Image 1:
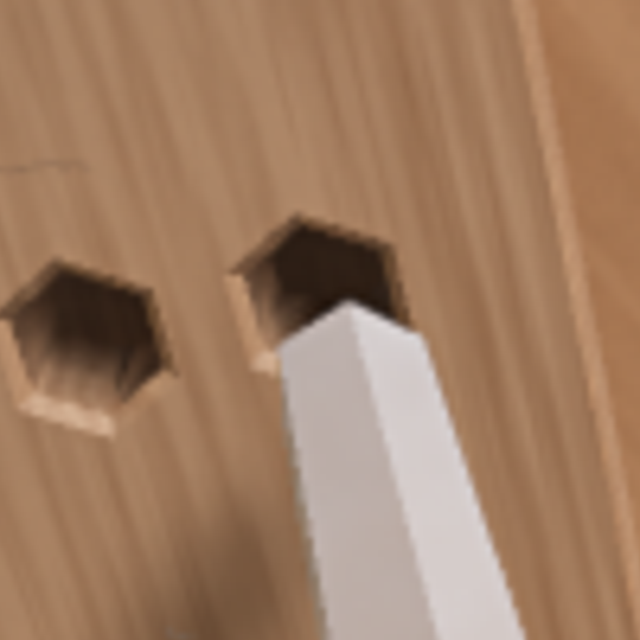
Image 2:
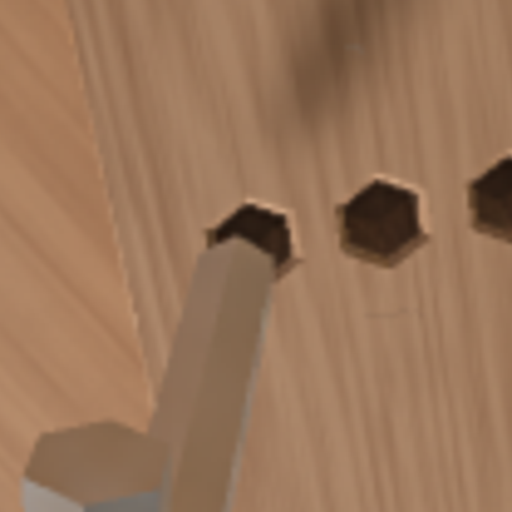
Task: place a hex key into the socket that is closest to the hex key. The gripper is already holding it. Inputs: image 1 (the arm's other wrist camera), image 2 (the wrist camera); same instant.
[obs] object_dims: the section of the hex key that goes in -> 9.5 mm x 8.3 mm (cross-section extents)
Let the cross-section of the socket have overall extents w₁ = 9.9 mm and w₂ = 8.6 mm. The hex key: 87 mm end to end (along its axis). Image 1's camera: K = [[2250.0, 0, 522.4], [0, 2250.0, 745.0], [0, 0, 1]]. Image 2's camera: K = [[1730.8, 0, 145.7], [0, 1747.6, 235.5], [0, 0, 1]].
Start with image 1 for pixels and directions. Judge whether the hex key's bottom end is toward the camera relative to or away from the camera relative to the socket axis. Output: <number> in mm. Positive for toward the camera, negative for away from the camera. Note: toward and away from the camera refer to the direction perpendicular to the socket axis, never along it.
0
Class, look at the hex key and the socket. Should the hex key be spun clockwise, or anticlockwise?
anticlockwise
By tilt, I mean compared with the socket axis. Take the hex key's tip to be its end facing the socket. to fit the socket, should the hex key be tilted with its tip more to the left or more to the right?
right
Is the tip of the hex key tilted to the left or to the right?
The tip is tilted to the left.
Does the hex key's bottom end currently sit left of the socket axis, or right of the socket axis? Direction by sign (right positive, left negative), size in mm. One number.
3
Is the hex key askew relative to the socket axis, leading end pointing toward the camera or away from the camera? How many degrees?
away, 4°
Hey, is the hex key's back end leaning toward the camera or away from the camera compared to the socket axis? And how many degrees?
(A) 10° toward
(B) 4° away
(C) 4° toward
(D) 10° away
C
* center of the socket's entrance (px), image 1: (320, 306)
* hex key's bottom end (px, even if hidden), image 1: (351, 378)
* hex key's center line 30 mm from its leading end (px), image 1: (409, 611)
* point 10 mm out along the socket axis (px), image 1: (306, 372)
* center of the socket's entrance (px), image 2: (254, 245)
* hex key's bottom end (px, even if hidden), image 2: (236, 273)
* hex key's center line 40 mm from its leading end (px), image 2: (187, 476)
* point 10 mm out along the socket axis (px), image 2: (259, 282)
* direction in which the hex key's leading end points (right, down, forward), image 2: [0.16, -0.43, 0.89]
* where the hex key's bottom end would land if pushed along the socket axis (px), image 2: (232, 239)
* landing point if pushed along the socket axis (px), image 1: (360, 316)
